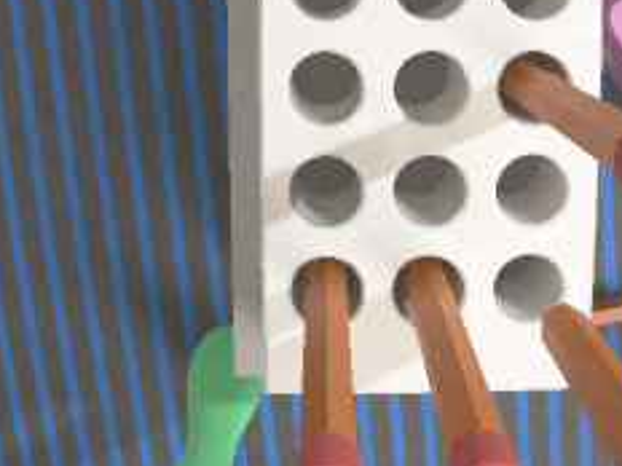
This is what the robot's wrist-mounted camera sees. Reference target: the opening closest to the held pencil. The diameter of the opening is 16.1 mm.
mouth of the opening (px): [528, 289]
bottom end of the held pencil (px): [548, 303]
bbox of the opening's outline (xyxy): [493, 255, 563, 323]
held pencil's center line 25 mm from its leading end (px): [574, 343]
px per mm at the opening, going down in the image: 4.3
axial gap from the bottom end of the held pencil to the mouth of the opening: 20.1 mm
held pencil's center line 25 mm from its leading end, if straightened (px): [573, 343]
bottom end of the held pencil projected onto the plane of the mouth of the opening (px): [530, 276]
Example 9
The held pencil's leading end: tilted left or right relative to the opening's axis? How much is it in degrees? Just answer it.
0 degrees
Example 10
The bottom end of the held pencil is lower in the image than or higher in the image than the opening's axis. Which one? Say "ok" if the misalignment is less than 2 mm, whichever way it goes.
higher
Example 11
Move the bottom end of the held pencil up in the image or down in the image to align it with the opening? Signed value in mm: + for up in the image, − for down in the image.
-3.0
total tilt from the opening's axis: 0 degrees
